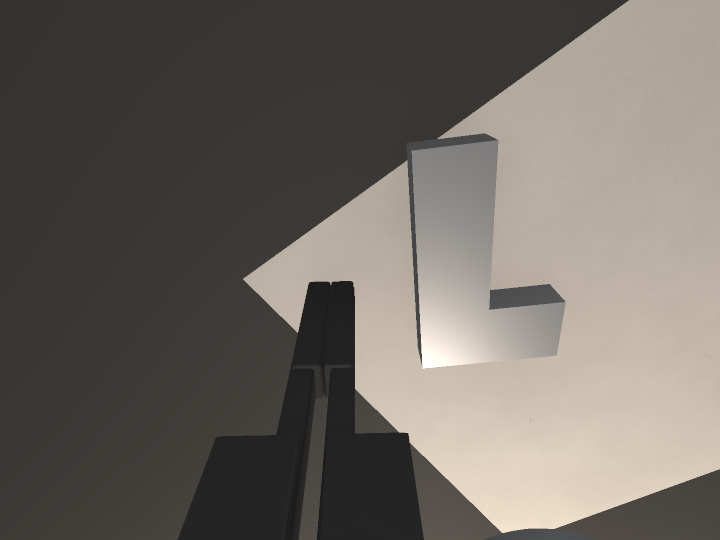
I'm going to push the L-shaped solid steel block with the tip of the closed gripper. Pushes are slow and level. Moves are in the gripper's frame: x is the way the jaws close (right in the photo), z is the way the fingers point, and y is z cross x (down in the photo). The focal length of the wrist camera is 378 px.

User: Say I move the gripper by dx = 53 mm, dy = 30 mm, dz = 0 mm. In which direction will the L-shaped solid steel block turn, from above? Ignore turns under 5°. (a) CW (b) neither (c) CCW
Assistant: c

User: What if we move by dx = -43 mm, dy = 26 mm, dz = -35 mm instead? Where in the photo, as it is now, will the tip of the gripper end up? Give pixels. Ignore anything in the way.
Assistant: (191, 428)

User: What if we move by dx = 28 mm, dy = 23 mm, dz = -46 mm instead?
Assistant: (423, 448)
